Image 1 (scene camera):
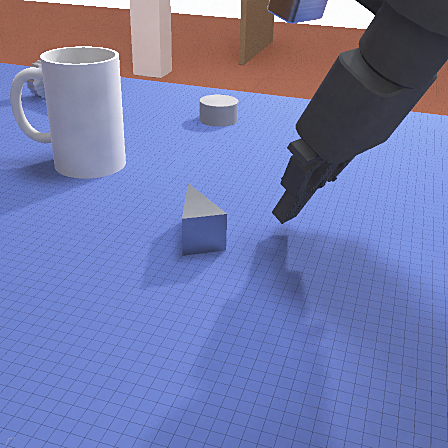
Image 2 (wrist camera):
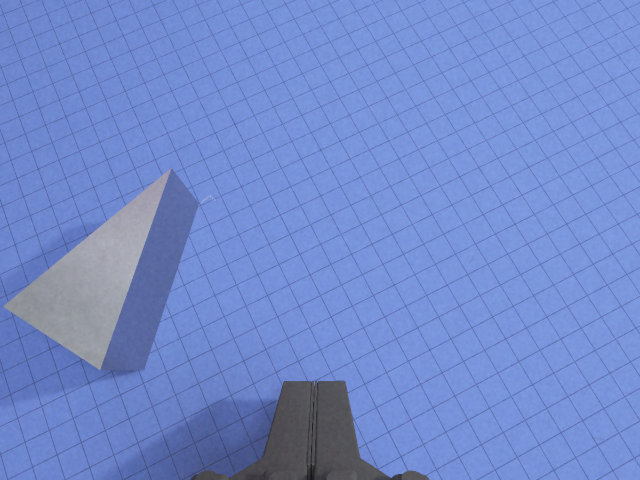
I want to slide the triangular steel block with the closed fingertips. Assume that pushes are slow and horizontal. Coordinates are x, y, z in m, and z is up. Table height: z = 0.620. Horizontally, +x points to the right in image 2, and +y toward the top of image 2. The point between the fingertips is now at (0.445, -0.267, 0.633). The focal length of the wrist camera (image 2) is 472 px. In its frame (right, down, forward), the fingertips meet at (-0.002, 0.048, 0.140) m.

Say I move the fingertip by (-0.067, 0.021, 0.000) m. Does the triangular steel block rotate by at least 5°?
Yes.

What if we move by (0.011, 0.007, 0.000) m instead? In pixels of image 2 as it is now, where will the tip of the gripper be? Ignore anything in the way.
(350, 376)

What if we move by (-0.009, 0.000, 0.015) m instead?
(279, 406)
